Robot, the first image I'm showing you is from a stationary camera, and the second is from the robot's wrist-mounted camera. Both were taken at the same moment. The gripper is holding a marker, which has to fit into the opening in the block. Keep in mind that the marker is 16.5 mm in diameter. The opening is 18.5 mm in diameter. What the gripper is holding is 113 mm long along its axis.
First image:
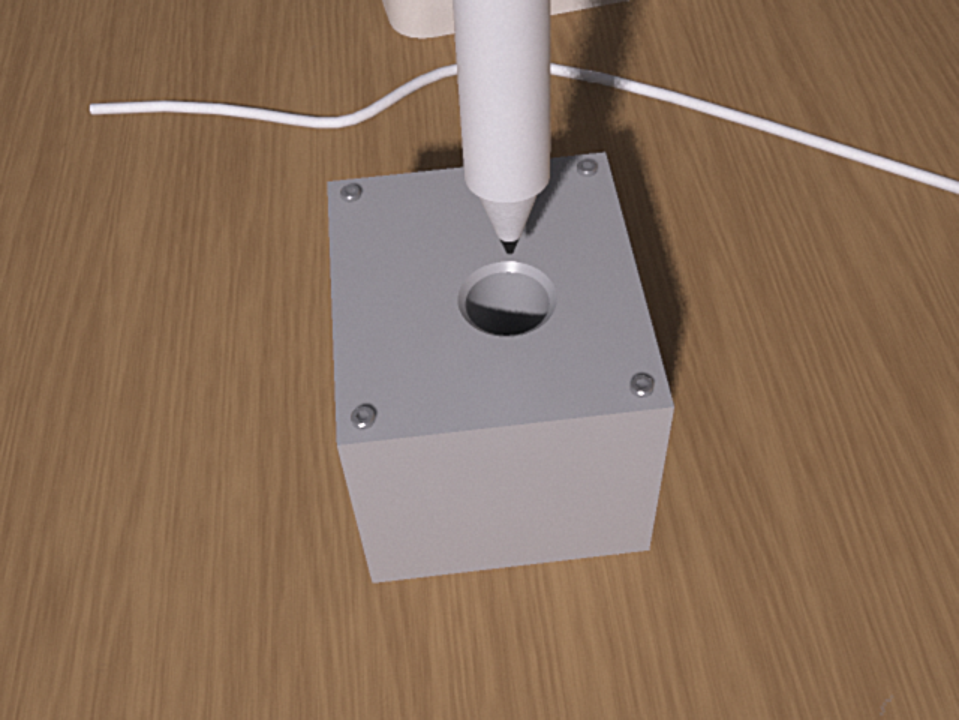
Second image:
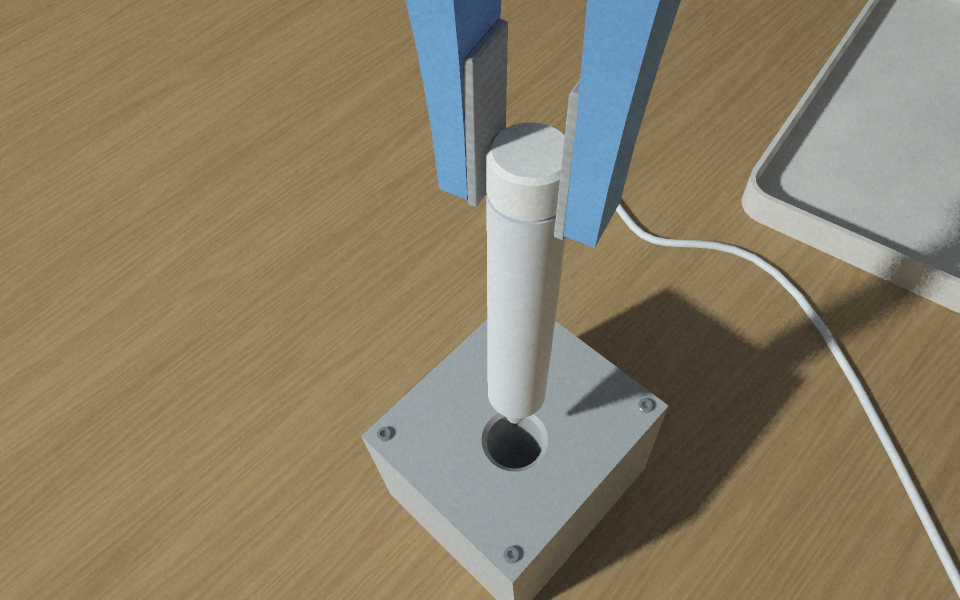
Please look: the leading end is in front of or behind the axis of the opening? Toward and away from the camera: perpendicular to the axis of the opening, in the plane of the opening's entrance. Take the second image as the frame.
in front

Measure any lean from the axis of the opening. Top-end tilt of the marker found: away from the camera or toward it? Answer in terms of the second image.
The top end is tilted 3° away from the camera.

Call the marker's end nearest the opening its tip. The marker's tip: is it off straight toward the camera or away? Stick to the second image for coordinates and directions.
Toward, by 3°.

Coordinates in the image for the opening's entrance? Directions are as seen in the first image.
(507, 298)

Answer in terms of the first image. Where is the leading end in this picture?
(509, 251)

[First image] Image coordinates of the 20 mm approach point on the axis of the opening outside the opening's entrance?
(505, 233)

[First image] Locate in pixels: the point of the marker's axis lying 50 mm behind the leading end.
(502, 38)

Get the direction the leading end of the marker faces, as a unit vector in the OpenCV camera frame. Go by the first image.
[0.05, 0.66, 0.75]

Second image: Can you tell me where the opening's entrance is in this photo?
(514, 439)

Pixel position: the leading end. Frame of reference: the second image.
(514, 423)

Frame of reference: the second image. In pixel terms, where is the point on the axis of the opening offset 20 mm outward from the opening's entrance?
(513, 414)

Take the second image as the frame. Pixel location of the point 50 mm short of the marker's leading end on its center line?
(520, 335)

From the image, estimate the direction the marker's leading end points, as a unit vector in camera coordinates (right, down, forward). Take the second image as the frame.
[0.01, 0.58, 0.82]

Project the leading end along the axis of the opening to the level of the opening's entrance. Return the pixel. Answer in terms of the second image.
(515, 442)

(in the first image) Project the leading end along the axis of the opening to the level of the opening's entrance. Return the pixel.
(511, 299)

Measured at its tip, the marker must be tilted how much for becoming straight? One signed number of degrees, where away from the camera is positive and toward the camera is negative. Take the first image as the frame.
+4°
